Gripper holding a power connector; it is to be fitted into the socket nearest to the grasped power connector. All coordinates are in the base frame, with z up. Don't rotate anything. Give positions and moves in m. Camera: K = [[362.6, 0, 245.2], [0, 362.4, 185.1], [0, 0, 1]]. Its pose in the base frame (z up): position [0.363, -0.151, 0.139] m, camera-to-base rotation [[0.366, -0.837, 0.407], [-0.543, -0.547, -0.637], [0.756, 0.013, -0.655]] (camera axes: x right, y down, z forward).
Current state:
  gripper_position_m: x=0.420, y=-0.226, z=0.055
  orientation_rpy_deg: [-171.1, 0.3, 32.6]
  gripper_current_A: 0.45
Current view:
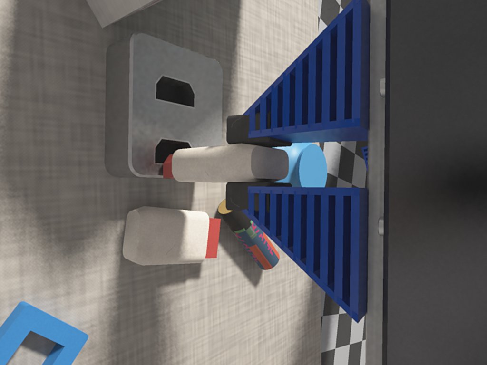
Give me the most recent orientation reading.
[-171.1, 0.3, 32.6]
